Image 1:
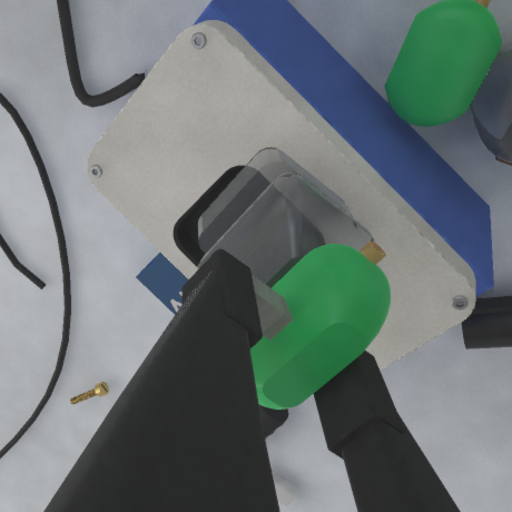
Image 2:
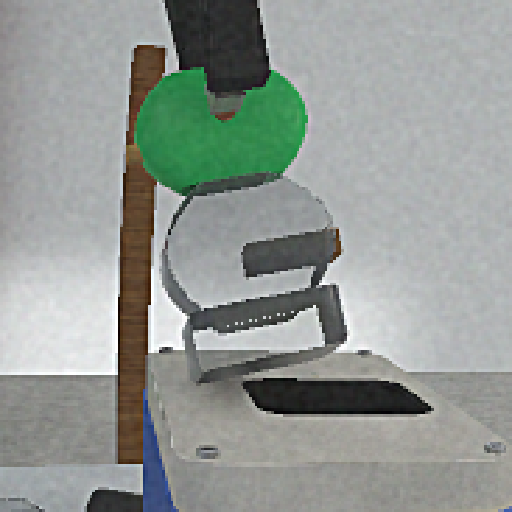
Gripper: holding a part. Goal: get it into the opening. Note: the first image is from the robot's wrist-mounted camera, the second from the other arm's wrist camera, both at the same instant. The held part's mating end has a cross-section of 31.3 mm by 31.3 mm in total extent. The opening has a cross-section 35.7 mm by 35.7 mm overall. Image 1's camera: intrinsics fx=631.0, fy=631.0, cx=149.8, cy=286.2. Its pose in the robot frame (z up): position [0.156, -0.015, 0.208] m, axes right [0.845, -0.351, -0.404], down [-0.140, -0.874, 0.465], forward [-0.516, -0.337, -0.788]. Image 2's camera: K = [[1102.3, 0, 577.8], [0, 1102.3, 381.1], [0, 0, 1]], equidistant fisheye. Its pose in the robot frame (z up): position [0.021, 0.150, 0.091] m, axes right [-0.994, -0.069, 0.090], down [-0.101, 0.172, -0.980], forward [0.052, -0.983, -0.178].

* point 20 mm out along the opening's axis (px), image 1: [224, 271]
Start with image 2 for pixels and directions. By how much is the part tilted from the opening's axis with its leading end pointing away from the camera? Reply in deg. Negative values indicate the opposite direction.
-15
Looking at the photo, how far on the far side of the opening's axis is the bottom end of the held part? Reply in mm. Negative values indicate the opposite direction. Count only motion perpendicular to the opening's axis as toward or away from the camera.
-4.3
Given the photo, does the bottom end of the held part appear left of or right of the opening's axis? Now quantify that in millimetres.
14.6 mm left
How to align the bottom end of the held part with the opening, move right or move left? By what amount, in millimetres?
14.6 mm right
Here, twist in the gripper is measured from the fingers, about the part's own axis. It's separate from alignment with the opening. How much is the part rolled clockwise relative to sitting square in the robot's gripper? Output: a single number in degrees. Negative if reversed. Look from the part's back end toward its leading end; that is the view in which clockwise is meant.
0
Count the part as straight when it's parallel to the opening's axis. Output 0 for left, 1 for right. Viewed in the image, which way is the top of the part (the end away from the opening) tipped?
0
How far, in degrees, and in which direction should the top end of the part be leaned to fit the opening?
15° to the right
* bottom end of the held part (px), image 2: [267, 364]
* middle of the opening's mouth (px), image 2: [334, 395]
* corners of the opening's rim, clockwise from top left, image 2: [242, 378], [391, 379], [437, 414], [266, 414]
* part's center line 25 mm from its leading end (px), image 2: [243, 249]
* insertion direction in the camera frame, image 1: [0.40, -0.47, 0.79]
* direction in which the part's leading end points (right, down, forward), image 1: [0.04, -0.53, 0.85]
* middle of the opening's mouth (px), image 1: [245, 241]
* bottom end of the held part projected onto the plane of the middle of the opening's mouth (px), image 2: [266, 396]
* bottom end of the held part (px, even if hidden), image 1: [271, 215]
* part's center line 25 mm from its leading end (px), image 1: [283, 260]
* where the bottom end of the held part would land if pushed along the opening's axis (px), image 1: [277, 206]
